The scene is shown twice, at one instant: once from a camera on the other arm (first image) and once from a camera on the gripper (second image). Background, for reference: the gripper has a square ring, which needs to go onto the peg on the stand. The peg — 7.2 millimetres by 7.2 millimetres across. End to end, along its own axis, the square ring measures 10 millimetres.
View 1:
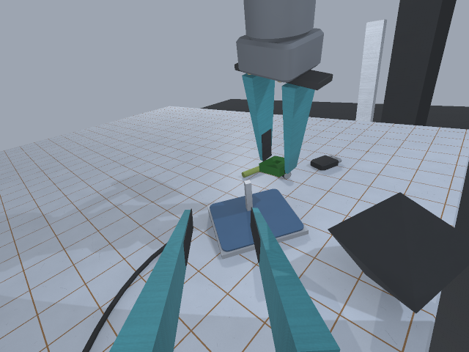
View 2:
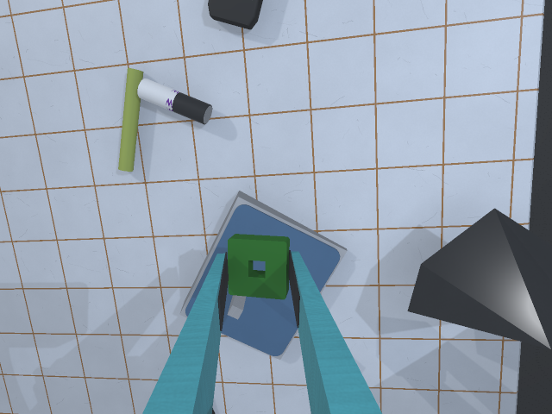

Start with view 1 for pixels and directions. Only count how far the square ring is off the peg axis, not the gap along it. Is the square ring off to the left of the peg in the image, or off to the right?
It's off to the right.
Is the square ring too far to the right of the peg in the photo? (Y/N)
Y
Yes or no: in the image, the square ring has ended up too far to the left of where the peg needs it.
No
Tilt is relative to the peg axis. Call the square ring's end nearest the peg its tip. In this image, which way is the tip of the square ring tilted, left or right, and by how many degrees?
Right, 4 degrees
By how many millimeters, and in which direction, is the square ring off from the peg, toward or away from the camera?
15 mm away from the camera
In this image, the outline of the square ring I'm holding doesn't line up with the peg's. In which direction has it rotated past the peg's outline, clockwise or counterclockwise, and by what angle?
Counterclockwise, 27°.
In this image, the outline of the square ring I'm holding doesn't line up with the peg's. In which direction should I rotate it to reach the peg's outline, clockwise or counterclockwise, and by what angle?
Clockwise, 27°.
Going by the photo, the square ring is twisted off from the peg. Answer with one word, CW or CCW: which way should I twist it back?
CW
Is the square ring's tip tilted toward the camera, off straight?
Yes.
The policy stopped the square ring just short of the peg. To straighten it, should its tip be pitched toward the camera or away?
Its tip should be pitched away from the camera.
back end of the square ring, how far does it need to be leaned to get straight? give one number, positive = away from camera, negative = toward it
-10°
